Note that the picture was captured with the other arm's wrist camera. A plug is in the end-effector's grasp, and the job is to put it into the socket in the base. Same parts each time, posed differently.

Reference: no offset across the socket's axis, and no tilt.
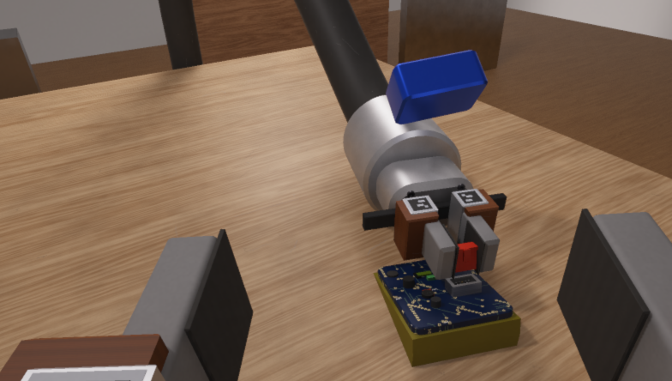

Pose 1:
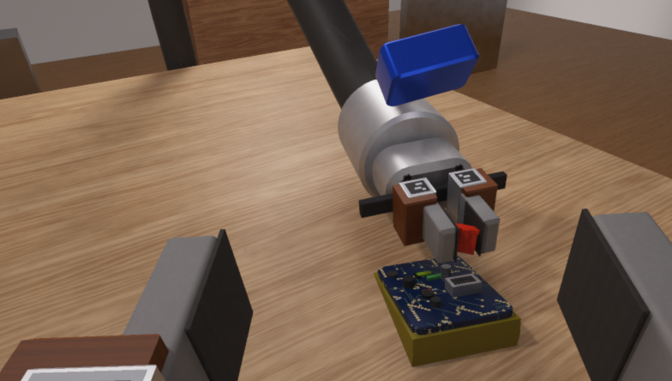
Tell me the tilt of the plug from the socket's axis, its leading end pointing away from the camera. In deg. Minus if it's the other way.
-3.7

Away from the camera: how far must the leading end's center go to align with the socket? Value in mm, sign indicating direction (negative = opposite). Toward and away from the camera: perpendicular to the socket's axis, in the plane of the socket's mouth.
4.7

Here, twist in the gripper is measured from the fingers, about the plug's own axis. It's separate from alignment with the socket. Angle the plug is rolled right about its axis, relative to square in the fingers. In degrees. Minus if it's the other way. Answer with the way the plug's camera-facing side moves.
-30.9

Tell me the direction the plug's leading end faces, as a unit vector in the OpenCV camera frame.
[-0.08, 0.95, 0.30]

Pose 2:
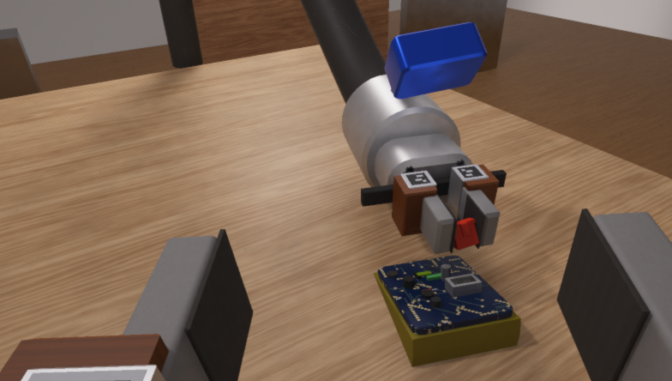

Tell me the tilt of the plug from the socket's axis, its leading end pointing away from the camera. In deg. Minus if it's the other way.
-8.4

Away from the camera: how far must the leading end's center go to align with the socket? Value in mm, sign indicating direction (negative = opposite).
-1.4

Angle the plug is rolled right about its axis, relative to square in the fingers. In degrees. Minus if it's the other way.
-1.1

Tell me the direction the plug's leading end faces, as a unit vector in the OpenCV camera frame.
[0.27, 0.96, 0.12]

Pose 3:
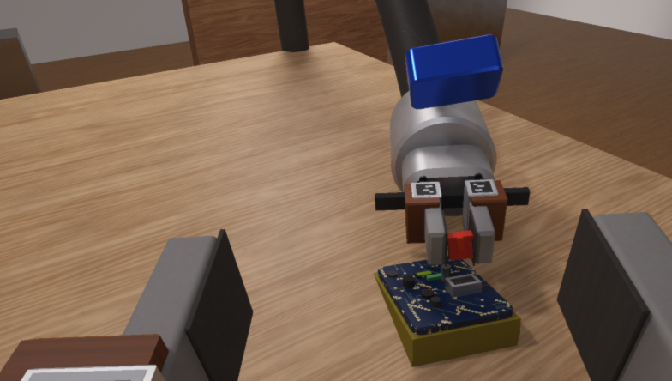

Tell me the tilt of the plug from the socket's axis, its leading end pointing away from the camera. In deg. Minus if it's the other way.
2.3

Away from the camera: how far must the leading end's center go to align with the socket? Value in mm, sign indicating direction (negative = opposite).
1.3

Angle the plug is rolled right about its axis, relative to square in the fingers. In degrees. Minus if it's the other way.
0.1

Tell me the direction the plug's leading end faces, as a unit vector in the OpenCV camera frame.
[0.16, 0.93, 0.34]
